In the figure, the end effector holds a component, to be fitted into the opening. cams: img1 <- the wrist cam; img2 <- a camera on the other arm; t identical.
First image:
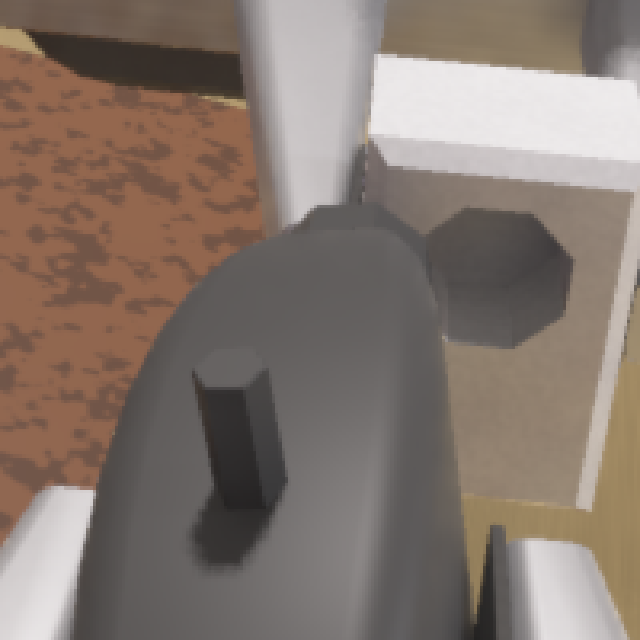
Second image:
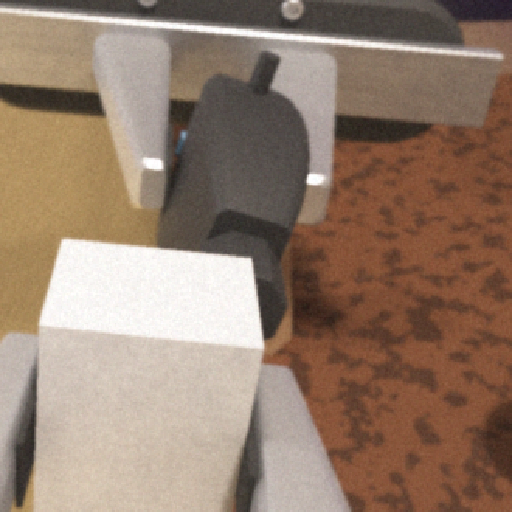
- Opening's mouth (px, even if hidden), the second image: (153, 313)
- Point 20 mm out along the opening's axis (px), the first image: (499, 451)
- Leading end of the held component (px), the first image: (355, 265)
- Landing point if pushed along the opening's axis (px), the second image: (238, 317)
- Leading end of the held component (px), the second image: (238, 311)
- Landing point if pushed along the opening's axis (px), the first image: (355, 256)
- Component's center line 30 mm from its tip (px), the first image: (312, 561)
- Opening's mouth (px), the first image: (489, 279)

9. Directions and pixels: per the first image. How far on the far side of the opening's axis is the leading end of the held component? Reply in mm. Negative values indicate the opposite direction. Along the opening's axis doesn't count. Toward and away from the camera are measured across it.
-2

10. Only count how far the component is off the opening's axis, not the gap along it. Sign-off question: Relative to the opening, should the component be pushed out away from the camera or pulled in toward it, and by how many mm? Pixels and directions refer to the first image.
Out away from the camera, 2 mm
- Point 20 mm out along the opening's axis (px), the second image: (158, 223)

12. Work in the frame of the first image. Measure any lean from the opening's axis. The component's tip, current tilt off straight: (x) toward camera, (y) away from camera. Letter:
x

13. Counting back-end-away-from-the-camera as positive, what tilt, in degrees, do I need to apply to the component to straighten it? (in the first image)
-2 degrees
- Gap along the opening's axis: 1 mm

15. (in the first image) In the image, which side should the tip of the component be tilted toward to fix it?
Left

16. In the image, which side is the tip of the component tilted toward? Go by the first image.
Right
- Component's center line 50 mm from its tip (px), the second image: (226, 142)
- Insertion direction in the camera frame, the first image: [0.08, -0.39, 0.92]

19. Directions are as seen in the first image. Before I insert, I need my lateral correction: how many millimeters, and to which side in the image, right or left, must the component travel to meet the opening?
10 mm, right

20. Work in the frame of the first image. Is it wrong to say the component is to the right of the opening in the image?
Yes

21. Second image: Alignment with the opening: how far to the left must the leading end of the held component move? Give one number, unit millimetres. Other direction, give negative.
10

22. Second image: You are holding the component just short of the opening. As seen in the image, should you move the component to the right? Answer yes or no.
No

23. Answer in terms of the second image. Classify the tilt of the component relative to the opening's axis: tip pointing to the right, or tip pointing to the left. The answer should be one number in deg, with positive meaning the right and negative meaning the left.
-1

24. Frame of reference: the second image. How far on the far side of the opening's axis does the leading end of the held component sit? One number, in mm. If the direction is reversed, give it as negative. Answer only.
1

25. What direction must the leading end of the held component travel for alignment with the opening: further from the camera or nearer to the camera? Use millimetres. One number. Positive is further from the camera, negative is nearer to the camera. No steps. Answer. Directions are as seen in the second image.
-1
